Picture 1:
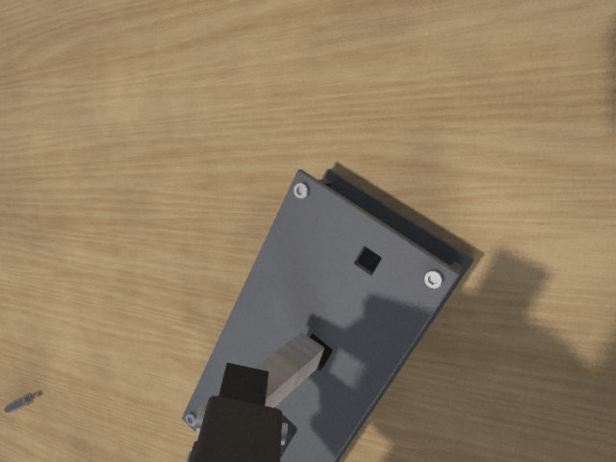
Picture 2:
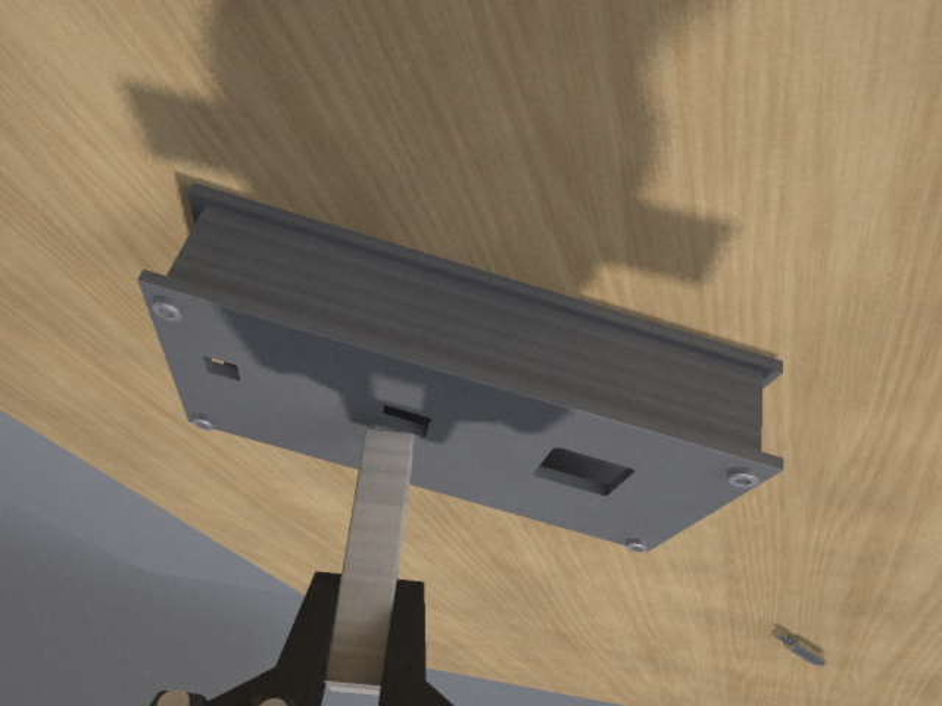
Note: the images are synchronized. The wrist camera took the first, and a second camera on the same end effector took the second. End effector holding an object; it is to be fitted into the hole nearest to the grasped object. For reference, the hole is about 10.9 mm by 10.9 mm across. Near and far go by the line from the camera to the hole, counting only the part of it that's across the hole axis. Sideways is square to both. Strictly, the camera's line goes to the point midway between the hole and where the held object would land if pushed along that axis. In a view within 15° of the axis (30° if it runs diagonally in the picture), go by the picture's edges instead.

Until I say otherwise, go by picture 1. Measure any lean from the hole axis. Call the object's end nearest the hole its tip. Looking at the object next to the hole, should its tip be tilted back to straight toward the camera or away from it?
Its tip should be tilted back away from the camera.
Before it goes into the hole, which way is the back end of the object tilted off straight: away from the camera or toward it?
The back end is tilted 8° away from the camera.
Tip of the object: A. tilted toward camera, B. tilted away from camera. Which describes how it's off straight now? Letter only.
A
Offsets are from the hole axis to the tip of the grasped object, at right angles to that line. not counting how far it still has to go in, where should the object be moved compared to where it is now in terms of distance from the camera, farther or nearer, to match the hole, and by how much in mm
farther, 1 mm
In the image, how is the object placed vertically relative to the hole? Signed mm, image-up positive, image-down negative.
+2 mm
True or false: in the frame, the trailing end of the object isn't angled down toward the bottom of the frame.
False
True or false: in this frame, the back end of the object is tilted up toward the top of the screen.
False
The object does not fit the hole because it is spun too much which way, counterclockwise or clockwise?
counterclockwise
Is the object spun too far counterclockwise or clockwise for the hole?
Counterclockwise
